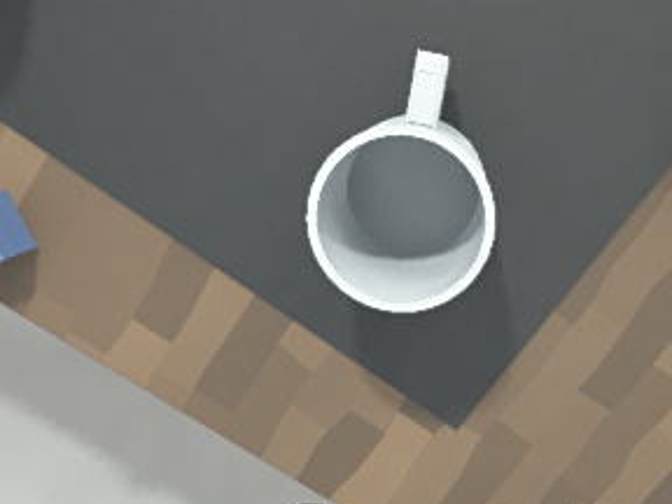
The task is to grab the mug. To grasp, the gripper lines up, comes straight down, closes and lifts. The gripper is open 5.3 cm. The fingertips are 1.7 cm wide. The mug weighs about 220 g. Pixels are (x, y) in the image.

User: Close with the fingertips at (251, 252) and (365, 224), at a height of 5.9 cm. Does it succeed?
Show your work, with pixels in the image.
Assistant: Way in: clear.
The fingers overlap it by 3.9 cm from their tips.
Width at the pads: 0.5 cm
Once gripped, the pads press on it about 5° from head-on.
Weight: about 220 g
Center of mass: (411, 187), 3.8 cm horizontally from the middle of where it's gripped
The pads can hold that.
Answer: Yes.
